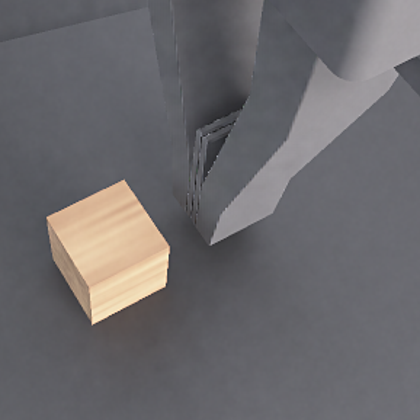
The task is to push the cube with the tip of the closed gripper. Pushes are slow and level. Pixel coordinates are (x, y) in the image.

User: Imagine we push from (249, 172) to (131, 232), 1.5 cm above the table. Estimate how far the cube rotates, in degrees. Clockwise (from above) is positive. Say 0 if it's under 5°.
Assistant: 0
